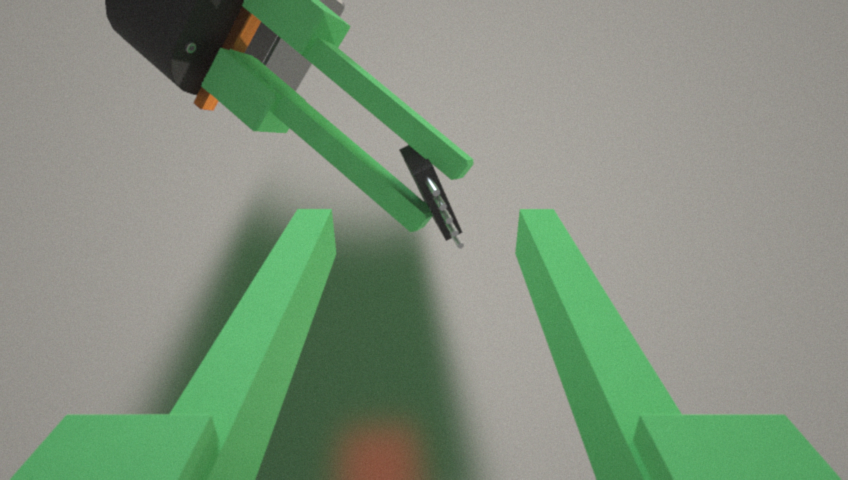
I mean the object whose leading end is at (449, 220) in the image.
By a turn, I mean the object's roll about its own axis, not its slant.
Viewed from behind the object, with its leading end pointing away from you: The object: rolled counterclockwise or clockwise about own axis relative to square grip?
Counterclockwise
